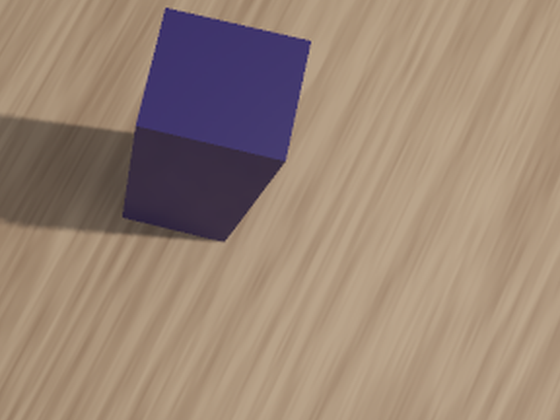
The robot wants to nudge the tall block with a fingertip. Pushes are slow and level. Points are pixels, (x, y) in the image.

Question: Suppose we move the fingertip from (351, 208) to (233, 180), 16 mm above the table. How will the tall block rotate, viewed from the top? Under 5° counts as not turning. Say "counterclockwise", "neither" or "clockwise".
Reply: neither
